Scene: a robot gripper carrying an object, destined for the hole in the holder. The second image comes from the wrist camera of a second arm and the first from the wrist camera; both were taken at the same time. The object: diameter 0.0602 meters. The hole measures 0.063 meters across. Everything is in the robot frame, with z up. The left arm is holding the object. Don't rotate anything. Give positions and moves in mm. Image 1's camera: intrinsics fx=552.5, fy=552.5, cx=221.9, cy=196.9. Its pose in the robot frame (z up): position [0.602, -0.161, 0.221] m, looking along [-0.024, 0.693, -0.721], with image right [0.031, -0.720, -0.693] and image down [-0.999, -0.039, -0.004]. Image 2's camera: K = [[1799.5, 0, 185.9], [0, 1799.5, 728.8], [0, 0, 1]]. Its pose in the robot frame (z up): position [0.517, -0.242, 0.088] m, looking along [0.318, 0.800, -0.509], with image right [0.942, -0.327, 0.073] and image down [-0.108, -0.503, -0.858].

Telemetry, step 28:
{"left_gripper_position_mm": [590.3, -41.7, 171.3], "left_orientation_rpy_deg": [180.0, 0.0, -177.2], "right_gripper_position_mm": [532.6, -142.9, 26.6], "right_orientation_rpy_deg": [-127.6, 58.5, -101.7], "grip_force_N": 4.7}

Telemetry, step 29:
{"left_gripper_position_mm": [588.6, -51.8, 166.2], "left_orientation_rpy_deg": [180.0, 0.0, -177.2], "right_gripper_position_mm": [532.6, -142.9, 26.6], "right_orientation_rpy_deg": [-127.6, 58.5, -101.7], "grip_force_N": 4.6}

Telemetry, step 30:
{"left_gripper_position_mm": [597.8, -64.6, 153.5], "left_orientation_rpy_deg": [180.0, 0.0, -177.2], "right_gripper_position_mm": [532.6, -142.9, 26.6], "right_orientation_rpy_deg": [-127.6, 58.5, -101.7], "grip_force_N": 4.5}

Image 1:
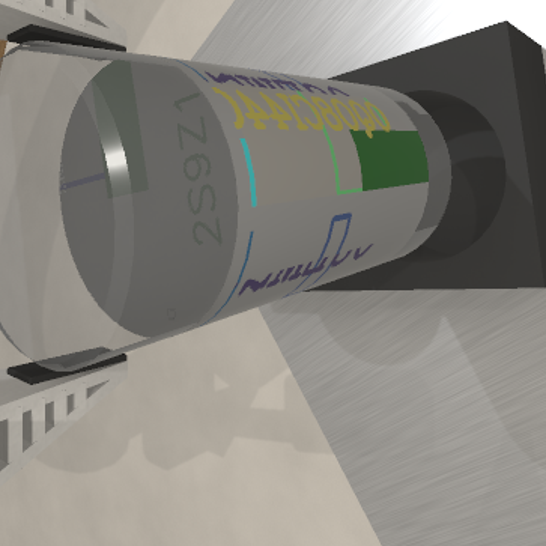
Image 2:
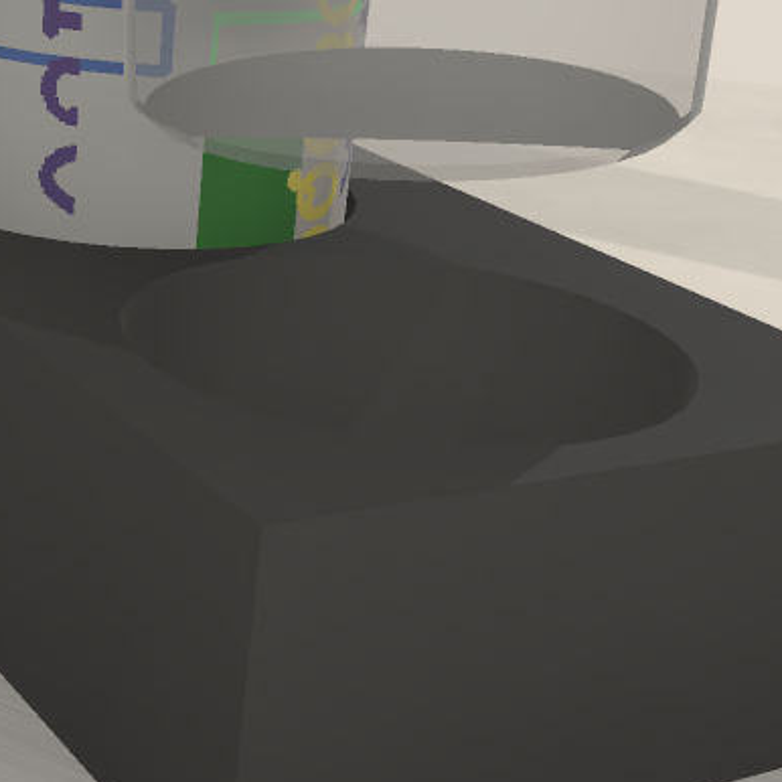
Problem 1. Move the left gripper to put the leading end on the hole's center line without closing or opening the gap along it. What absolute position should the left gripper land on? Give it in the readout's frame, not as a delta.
[598.0, -71.2, 153.5]

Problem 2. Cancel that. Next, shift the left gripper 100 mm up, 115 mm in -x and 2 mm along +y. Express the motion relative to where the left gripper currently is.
[-115.0, 2.0, 100.0]
